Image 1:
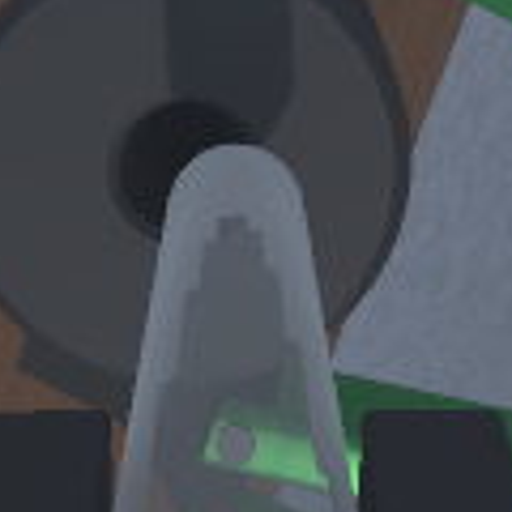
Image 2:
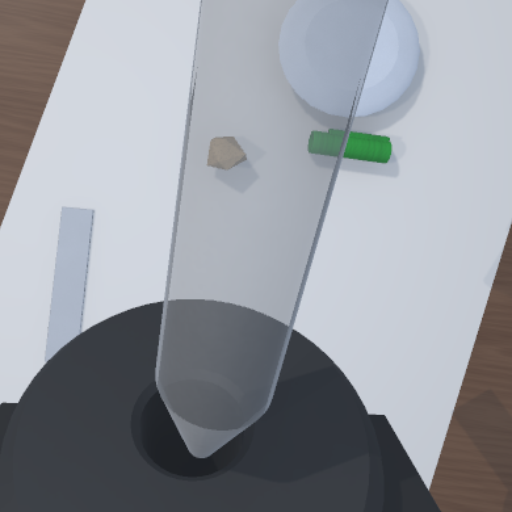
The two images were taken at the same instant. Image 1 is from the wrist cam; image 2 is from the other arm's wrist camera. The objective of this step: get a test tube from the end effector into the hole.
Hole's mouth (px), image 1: (185, 170)
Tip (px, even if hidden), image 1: (235, 183)
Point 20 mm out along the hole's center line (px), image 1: (177, 243)
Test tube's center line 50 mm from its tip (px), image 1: (235, 352)
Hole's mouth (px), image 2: (192, 418)
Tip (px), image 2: (200, 445)
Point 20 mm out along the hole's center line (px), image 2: (196, 304)
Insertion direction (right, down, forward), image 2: [-0.03, 0.88, 0.47]
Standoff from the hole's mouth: 2 mm
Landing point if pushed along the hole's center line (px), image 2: (200, 456)
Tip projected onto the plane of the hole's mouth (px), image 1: (235, 176)
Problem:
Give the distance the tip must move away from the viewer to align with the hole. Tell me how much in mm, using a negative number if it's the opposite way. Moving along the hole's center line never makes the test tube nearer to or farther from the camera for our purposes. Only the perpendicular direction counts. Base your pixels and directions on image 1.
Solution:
0
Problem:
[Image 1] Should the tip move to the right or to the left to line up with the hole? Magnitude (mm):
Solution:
Left, 5 mm
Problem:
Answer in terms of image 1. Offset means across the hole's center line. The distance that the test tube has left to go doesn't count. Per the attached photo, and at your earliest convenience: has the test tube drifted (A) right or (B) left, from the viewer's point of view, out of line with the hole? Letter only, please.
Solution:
A
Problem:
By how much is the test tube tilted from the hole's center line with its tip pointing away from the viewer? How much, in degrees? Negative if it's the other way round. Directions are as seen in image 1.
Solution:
6
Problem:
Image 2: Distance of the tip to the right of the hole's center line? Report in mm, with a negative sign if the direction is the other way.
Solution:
1
